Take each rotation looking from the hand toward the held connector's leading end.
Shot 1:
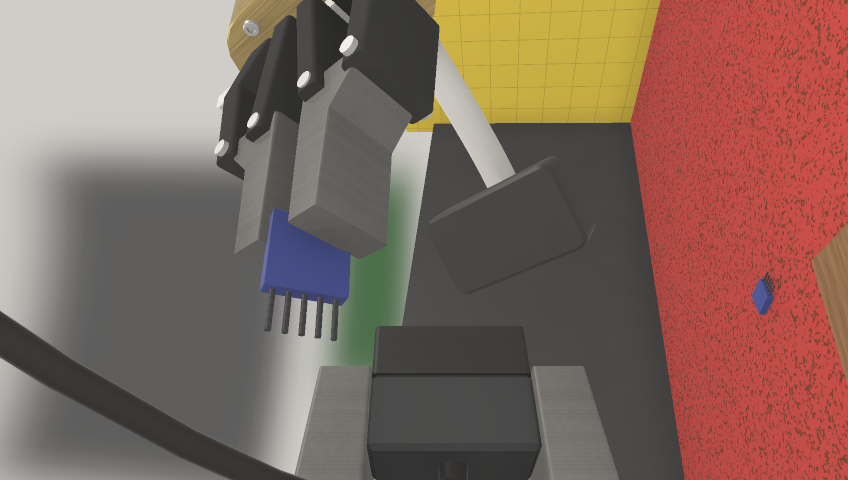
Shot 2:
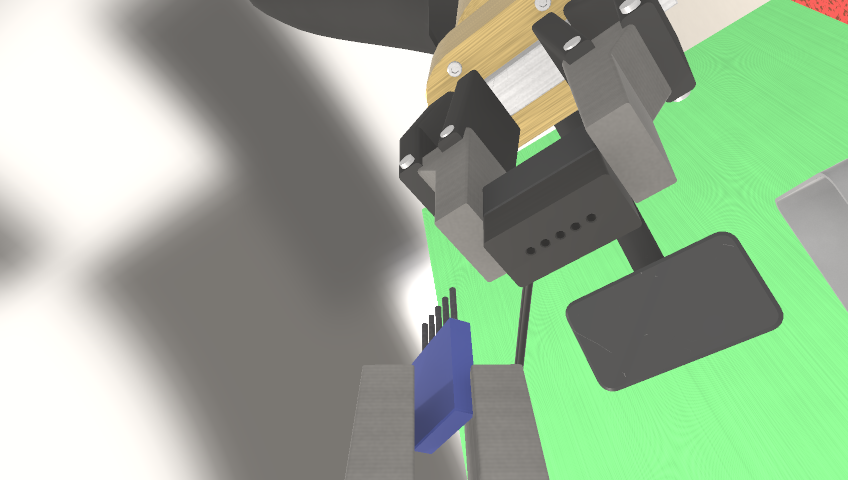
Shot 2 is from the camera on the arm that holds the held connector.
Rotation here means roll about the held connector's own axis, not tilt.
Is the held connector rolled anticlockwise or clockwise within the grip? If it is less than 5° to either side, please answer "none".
Clockwise
